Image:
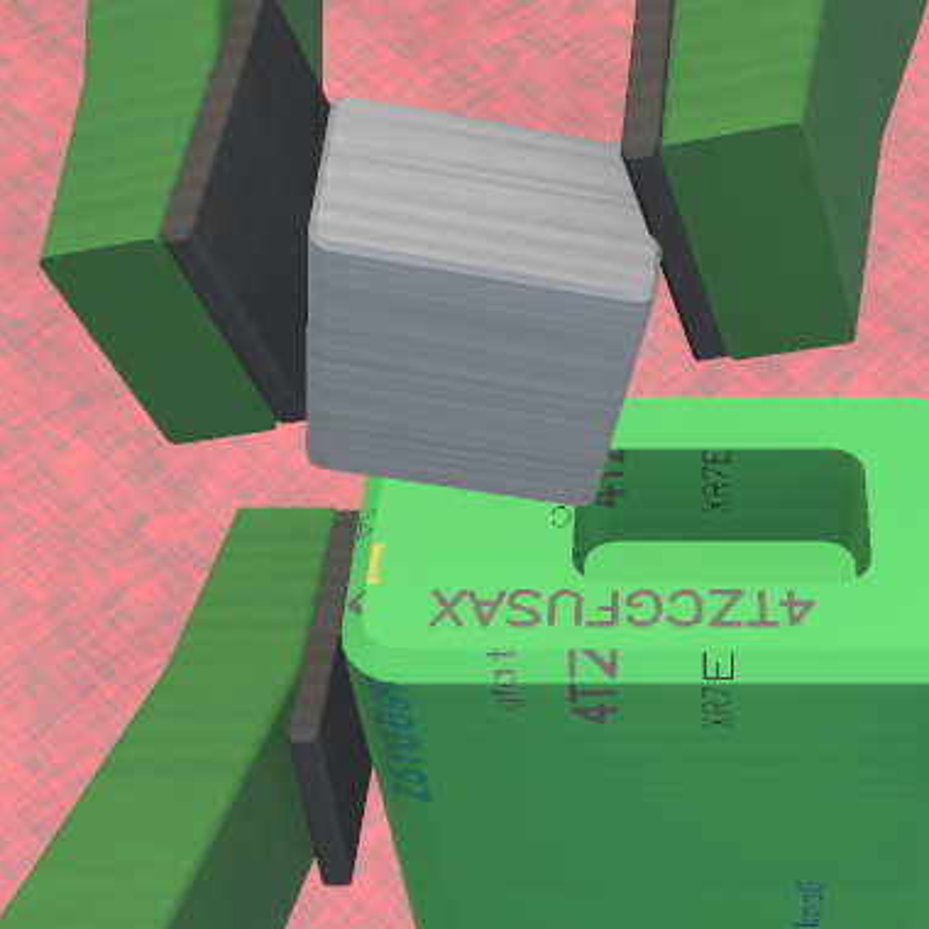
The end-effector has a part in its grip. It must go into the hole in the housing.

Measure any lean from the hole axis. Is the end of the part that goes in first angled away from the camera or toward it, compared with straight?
away
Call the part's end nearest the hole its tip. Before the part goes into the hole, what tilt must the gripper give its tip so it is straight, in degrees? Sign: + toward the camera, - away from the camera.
+13.5°
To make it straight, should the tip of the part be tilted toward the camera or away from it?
The tip should be tilted 13.5° toward the camera.
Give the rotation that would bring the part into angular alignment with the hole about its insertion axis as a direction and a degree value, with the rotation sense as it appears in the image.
anticlockwise 1.6 deg
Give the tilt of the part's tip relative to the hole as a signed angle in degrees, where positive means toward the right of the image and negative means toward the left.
-10.7°
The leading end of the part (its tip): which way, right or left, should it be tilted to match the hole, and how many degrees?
Right, 10.7°
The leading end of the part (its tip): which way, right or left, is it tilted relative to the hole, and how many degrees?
Left, 10.7°
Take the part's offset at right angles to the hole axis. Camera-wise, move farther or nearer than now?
Farther
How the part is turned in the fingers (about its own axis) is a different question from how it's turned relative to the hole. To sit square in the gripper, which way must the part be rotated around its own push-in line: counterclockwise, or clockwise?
It must be rotated counterclockwise, by 3.0 degrees.
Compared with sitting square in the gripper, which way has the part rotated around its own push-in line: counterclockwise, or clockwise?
It has rotated clockwise, by 3.0 degrees.
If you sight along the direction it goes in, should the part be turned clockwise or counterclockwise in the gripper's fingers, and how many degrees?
Counterclockwise, 3.0 degrees
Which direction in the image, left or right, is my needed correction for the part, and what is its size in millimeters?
Right, 19.5 mm
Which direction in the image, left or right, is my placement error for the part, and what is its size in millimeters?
Left, 19.5 mm
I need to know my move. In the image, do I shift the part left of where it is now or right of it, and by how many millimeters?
Right of it, 19.5 mm
